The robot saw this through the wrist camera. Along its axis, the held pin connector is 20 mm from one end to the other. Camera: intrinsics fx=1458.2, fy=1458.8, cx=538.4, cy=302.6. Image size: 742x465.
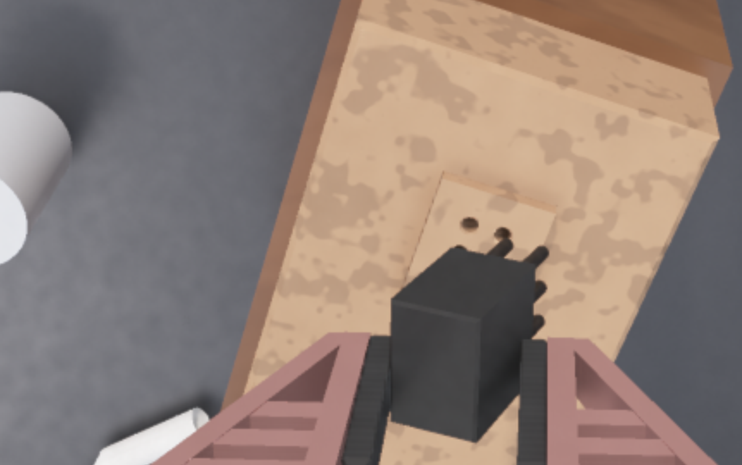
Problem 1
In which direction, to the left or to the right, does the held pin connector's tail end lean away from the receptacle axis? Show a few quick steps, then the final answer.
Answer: Leading end at (522, 283)
10 mm back along its center line: (479, 326)
If it were straight, that would be at (520, 344)
The difference has a component of 42.2 px to the left
At about 11.49 px/mm, that's 42.2 / 11.49 = 3.7 mm
Its tail end leans asin(3.7 / 10) = 22° that way, so its leading end points to the right
Answer: left

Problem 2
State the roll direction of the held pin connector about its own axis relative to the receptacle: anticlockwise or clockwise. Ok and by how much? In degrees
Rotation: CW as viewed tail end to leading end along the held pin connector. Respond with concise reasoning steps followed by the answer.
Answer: Across its leading end, its midline runs from (500, 278) to (545, 287)
Matched to the receptacle, that would run from (502, 271) to (543, 294)
So it's rolled about 18° anticlockwise
Answer: 18 degrees anticlockwise

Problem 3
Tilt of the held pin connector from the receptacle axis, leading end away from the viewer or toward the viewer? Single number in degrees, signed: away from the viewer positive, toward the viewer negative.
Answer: +7

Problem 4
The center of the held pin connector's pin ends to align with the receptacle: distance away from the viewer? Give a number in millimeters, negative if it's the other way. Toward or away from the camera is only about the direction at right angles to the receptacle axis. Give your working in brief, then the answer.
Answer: Leading end at (522, 283), receptacle at (475, 258)
Gap along the axis ≈ 13.3 mm
Pushed straight in, it lands at (525, 212)
Its miss has a component of 49.3 px toward the viewer
Scale that way ≈ 8.5 px/mm
Offset = 49.3 / 8.5 = 5.8 mm
Answer: +5.8

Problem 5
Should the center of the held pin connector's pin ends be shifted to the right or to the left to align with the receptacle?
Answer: left

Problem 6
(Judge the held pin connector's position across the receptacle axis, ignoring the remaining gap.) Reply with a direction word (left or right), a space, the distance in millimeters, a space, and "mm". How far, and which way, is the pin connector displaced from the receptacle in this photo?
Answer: right 4.7 mm

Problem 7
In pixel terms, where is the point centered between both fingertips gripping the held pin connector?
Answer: (459, 355)

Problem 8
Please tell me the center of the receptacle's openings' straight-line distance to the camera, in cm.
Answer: 15.0 cm

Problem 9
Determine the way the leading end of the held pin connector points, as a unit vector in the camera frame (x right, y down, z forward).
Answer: [0.37, -0.39, 0.84]
